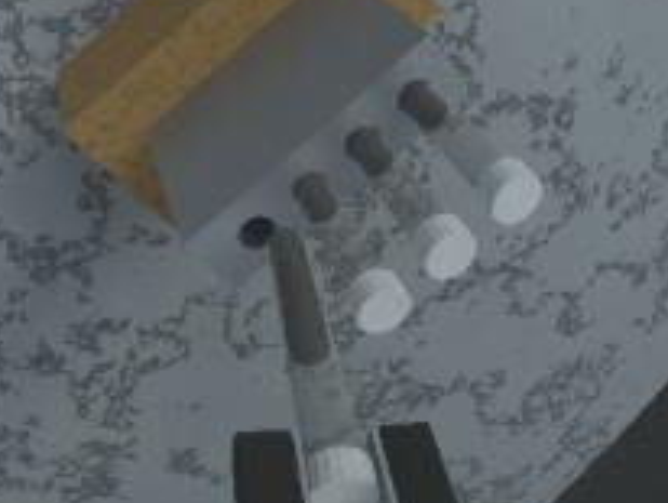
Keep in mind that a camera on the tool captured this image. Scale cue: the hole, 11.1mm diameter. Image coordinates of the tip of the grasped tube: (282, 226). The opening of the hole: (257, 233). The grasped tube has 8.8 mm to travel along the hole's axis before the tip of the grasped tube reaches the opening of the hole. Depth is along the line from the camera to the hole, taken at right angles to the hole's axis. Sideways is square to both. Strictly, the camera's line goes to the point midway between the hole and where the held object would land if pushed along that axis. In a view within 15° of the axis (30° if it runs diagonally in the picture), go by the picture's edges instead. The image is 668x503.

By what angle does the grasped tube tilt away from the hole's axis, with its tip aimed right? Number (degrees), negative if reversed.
7

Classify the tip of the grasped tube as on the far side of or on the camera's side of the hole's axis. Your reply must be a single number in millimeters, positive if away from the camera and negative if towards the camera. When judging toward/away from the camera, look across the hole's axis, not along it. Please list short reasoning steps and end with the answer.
Tip at (282, 226), hole at (257, 233)
Gap along the axis ≈ 8.8 mm
Pushed straight in, it lands at (273, 209)
Its miss has a component of 14.5 px towards the camera
Scale that way ≈ 2.85 px/mm
Offset = 14.5 / 2.85 = 5.1 mm
Final answer: -5.1

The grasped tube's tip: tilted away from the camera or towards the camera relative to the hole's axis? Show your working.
If it were straight, the grasped tube would be seen about 38° from end-on
It's seen about 30° from end-on
Its tail end leans 38 - 30 = 8° towards the camera, so its tip points away from the camera
Final answer: away
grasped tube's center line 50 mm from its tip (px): (307, 340)
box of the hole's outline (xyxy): [238, 216, 276, 249]
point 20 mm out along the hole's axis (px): (277, 275)
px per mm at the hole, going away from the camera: 2.8
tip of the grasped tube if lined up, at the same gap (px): (266, 251)
